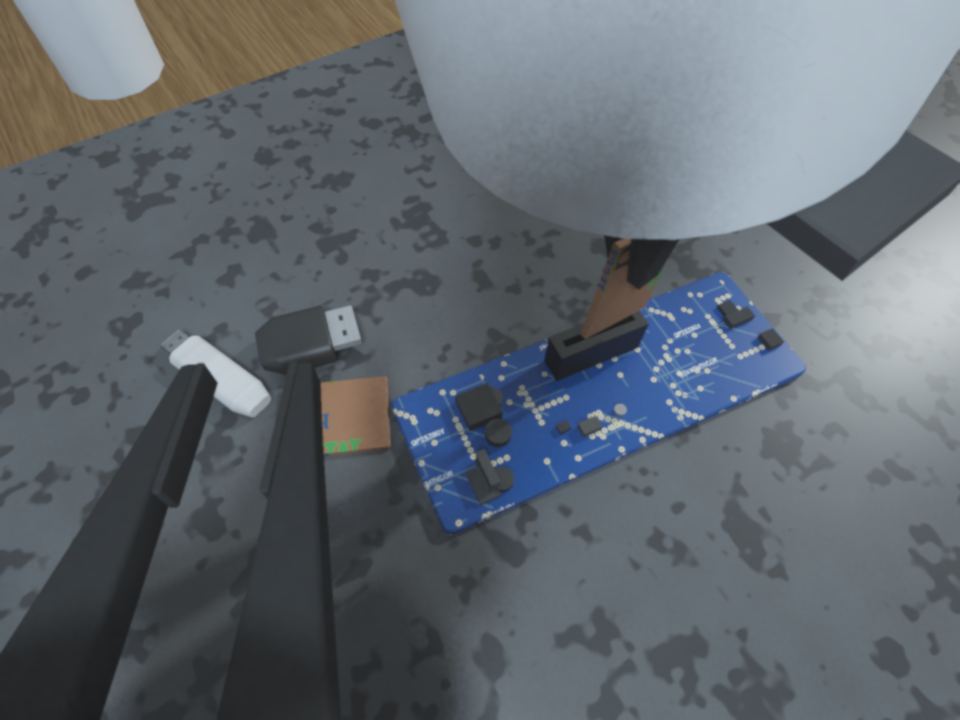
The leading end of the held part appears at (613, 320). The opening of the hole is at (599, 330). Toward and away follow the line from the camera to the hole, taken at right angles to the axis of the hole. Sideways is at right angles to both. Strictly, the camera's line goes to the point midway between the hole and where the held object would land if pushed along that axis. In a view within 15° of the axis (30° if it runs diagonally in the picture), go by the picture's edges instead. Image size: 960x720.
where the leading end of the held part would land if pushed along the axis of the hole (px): (605, 341)
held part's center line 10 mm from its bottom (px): (624, 295)
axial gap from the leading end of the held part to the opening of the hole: 1.09 cm

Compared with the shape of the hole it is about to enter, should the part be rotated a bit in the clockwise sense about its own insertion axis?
Yes
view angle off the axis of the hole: 36°

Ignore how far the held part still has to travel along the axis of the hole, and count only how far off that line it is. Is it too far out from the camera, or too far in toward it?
Too far in toward the camera, 3.2 mm.

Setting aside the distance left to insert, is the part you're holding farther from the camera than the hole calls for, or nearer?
Nearer
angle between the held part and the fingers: 23°

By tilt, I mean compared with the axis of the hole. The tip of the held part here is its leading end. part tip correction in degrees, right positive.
2

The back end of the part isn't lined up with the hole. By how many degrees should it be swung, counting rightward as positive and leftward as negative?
-2°

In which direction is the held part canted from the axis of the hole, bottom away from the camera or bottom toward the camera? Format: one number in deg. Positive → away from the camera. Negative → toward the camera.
-10
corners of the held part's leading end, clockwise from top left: (580, 334), (639, 303), (645, 307), (585, 339)
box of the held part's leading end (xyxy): [580, 303, 645, 339]
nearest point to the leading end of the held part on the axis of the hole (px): (606, 308)
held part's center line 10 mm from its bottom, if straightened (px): (621, 299)
